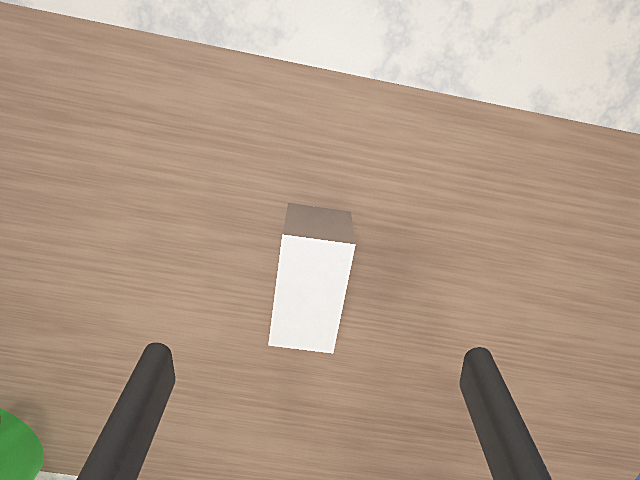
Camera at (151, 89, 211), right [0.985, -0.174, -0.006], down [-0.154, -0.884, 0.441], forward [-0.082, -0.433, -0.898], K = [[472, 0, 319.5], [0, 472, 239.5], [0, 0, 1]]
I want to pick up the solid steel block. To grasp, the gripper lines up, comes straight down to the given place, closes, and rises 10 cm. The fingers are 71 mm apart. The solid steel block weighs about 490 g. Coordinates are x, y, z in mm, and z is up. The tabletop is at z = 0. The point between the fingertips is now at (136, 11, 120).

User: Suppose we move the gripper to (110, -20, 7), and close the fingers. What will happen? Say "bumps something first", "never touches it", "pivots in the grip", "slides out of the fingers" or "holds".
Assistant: holds

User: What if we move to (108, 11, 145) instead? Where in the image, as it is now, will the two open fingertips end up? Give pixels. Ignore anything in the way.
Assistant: (11, 463) and (357, 468)

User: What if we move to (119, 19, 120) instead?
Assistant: (98, 346) and (390, 351)

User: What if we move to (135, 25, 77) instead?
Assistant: (196, 238) and (420, 241)

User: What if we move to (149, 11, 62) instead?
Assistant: (255, 249) and (456, 252)

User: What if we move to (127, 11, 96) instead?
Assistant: (167, 314) and (409, 318)

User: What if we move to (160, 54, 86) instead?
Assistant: (245, 142) and (509, 146)

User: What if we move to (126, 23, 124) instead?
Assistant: (111, 341) and (419, 346)
